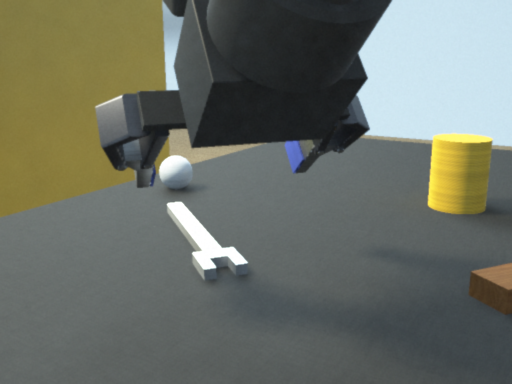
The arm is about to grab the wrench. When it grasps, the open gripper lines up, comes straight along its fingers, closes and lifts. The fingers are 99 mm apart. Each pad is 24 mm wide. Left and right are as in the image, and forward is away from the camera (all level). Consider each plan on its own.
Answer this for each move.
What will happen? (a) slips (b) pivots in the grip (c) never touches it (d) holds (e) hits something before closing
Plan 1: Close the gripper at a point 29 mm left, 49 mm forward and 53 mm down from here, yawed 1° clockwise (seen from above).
d
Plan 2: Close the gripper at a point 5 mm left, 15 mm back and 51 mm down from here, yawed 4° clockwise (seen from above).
a
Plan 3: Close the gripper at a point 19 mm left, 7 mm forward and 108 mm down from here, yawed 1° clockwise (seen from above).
e
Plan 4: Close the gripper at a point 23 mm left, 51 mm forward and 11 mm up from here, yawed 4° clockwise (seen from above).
c
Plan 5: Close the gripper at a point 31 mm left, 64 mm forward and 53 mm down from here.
d
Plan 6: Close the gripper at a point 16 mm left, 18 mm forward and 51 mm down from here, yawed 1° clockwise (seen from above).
a
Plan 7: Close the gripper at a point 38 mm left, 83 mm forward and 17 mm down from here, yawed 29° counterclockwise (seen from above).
c
